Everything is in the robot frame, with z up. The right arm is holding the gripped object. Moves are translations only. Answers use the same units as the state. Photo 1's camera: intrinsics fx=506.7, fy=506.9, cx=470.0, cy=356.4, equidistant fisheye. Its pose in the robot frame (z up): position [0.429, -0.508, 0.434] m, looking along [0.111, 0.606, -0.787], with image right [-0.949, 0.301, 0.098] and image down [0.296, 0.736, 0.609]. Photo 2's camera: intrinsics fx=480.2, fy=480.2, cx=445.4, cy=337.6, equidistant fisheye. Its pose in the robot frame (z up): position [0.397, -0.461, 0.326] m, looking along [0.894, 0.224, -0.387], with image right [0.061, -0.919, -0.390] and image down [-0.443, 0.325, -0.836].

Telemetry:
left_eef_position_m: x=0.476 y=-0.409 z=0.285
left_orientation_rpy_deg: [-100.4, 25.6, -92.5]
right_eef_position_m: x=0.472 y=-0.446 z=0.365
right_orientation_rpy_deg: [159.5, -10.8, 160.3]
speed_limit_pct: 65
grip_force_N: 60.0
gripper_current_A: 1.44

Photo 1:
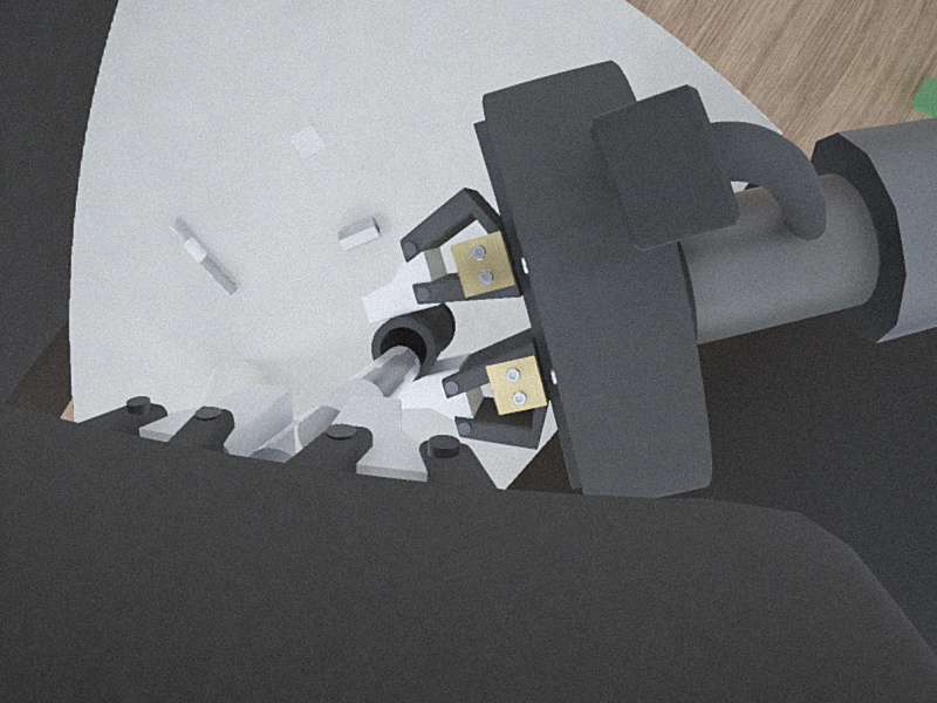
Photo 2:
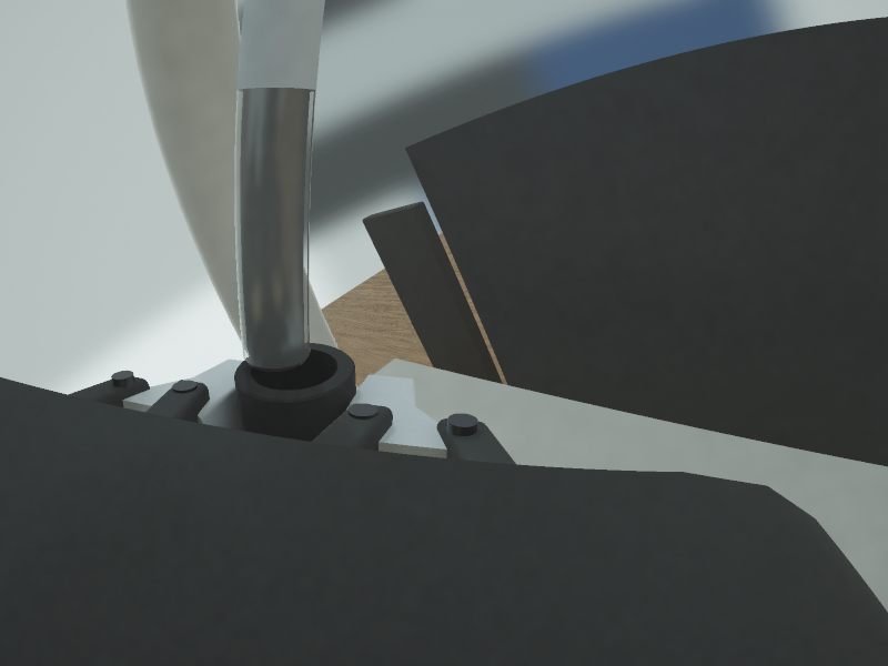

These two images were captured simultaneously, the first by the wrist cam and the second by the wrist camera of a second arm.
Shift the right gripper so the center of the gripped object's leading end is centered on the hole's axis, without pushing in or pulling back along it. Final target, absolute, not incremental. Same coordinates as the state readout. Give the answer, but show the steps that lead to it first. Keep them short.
Now at x=0.472 y=-0.446 z=0.365
Move by x=-0.002 y=-0.004 z=-0.002
x: 0.472 - 0.002 = 0.470
y: -0.446 - 0.004 = -0.450
z: 0.365 - 0.002 = 0.363
So: x=0.470 y=-0.450 z=0.363

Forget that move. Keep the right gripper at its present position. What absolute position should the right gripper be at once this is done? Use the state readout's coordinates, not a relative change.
x=0.472 y=-0.446 z=0.365
